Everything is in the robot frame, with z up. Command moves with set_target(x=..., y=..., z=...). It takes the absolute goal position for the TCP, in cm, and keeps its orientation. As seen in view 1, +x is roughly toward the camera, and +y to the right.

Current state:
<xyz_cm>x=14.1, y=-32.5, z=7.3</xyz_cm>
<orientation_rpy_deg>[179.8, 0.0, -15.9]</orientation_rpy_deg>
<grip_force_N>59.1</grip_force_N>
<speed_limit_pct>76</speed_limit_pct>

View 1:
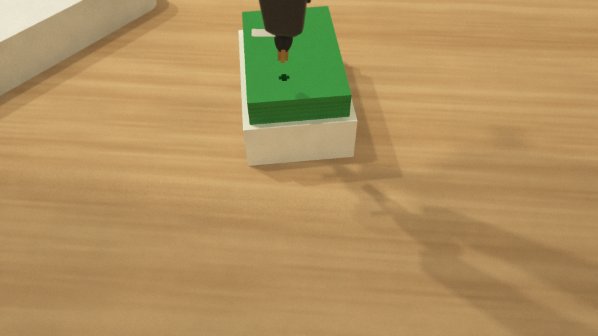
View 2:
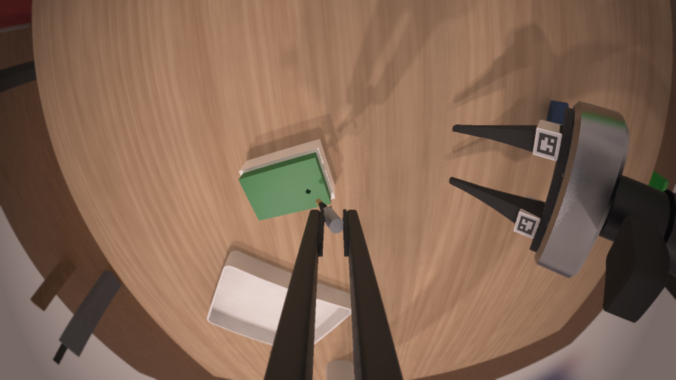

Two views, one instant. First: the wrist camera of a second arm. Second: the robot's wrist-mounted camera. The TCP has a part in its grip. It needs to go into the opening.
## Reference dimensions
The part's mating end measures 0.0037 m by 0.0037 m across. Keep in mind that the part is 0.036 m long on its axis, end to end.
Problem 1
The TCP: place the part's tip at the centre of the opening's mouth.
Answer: set_target(x=13.3, y=-32.4, z=5.8)
